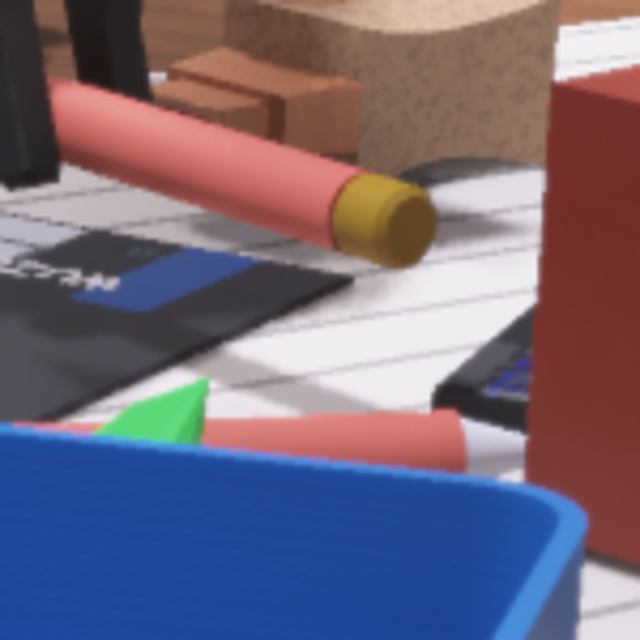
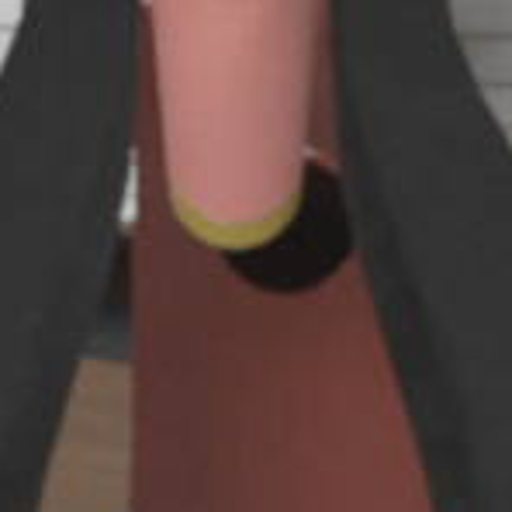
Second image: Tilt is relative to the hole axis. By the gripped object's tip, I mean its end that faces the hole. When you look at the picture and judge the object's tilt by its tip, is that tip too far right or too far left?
The tip is too far left.

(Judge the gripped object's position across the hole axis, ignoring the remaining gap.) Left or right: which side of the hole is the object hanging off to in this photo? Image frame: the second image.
left

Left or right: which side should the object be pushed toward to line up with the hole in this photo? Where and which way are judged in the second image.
right

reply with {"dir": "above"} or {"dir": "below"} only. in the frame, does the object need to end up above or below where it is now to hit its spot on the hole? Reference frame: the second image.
{"dir": "above"}

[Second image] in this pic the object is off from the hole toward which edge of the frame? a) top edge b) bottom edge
b

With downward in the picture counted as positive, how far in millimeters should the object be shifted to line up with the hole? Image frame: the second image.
-4 mm
